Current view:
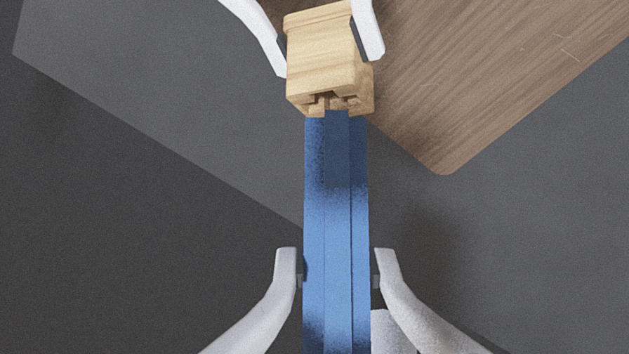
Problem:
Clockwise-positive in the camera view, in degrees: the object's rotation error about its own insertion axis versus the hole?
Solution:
24°

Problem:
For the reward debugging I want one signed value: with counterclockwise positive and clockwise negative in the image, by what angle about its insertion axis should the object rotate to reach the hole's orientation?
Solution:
24°

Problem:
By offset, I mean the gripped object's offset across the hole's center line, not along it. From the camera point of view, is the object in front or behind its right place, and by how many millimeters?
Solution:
In front, 9.5 mm

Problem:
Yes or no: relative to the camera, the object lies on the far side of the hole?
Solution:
No

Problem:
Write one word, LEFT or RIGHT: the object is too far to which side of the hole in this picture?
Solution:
RIGHT
